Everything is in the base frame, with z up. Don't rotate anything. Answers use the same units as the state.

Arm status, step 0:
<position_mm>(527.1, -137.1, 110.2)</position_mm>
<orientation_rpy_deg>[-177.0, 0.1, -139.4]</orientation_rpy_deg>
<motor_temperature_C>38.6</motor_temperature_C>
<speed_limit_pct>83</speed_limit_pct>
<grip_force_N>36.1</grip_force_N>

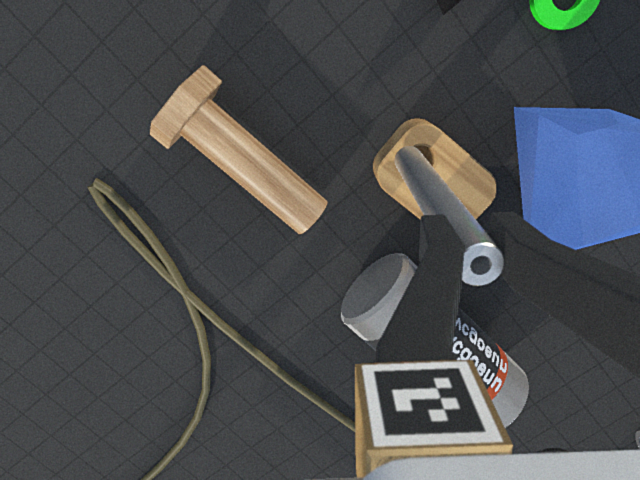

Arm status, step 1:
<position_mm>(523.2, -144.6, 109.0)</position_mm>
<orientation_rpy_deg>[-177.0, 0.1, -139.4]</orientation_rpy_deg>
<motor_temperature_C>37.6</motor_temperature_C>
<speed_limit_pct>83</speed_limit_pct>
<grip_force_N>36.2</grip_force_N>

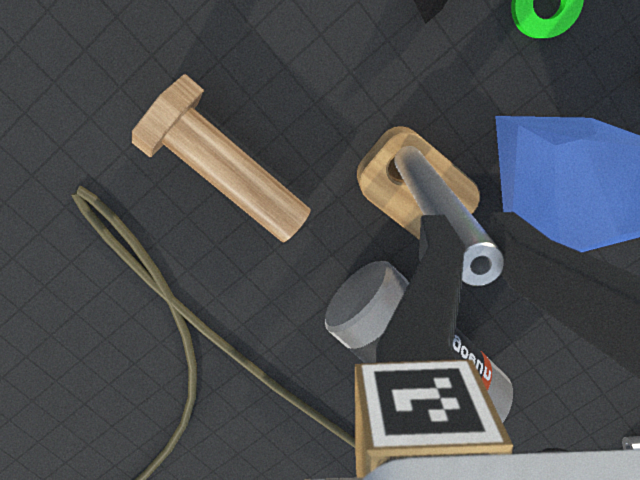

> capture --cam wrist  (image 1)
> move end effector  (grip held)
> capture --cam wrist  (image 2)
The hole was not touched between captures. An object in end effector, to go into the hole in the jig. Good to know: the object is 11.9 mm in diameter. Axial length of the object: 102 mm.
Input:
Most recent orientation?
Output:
[-177.0, 0.1, -139.4]
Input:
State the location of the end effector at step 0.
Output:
(527.1, -137.1, 110.2)
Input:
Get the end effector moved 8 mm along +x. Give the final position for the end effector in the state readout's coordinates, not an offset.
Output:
(531.2, -144.6, 109.0)
